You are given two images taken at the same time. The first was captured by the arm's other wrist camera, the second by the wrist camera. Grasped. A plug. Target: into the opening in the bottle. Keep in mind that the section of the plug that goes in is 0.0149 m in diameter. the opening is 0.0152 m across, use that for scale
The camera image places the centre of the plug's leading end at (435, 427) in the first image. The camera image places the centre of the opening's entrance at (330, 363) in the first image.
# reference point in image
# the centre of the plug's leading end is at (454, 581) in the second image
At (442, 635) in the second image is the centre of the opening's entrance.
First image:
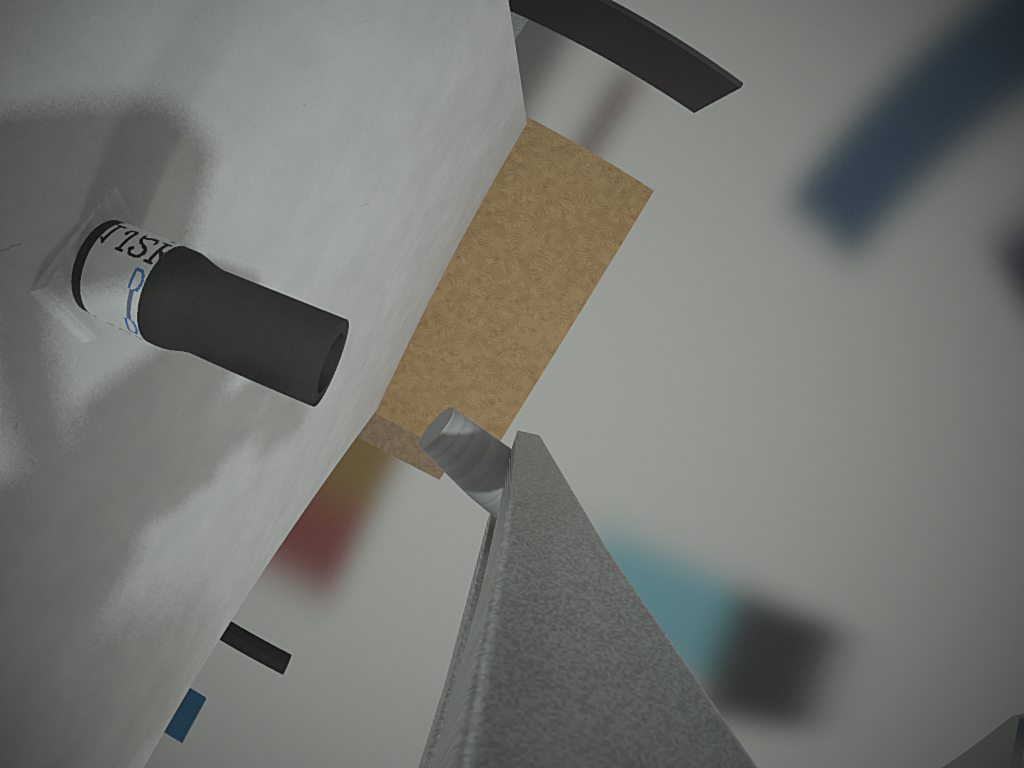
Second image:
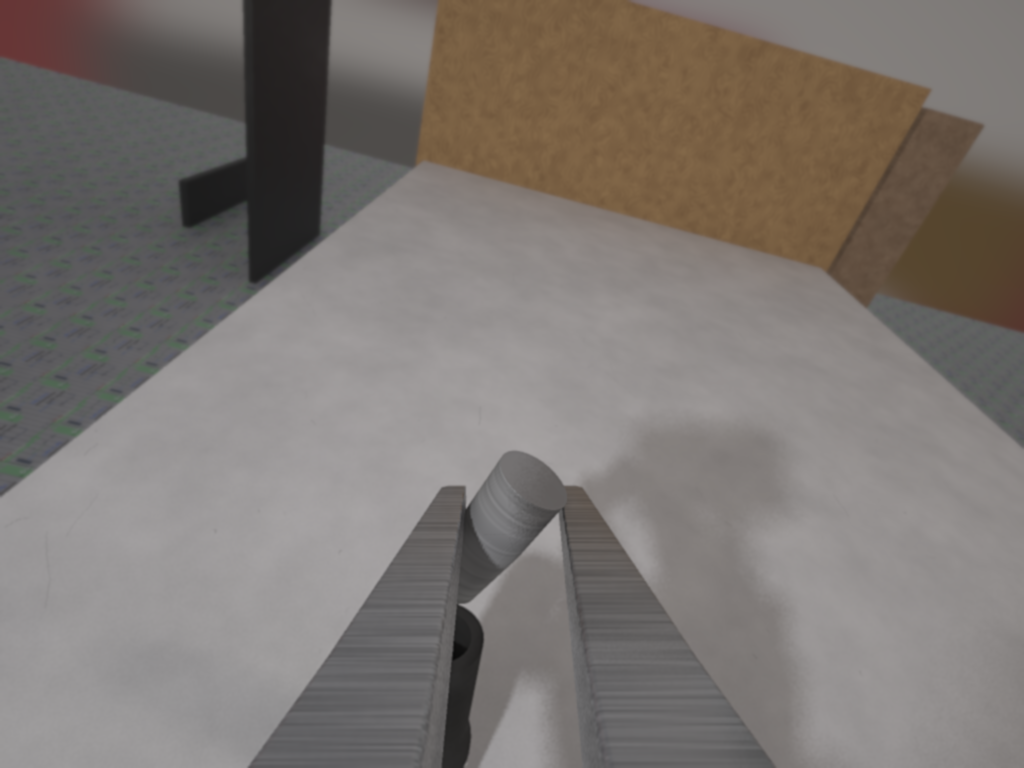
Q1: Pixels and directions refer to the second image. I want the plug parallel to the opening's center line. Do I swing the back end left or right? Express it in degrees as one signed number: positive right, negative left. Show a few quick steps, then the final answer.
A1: Tip at (454, 581)
30 mm back along its center line: (525, 490)
If it were straight, that would be at (470, 473)
The difference has a component of 57.1 px right
At about 4.98 px/mm, that's 57.1 / 4.98 = 11.5 mm
Its back end leans asin(11.5 / 30) = 23° that way, so its tip points left
Answer: -23
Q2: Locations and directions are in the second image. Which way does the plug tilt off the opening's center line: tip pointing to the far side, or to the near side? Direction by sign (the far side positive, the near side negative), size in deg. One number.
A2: 0
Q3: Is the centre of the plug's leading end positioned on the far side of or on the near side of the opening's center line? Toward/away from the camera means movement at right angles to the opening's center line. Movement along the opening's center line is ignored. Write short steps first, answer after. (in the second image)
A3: The second image: tip at (454, 581), opening at (442, 635)
The first image: tip at (435, 427), opening at (330, 363)
Let g be the gap along the axis, d the offset away from the second image's camera, and s the offset to the right in the second image
s ≈ 0.9 mm
In the second image it looks 11.2 mm out along the axis: 0.61 g + 0.79 d = 11.2
In the first image it looks 26.6 mm out along the axis: 0.98 g + 0.16 d + 0.09 s = 26.6
Solving: g = 28.3 mm, d = -7.7 mm
Answer: near side
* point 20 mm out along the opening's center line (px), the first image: (408, 394)
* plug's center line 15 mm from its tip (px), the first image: (483, 467)
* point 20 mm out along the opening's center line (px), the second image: (450, 580)
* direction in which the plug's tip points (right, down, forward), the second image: [-0.52, 0.75, 0.40]
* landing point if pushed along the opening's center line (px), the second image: (442, 662)
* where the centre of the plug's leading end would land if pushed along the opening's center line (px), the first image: (318, 380)
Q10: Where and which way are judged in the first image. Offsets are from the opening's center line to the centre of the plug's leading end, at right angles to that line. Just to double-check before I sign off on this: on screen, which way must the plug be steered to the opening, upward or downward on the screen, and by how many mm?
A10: Upward, 4.7 mm
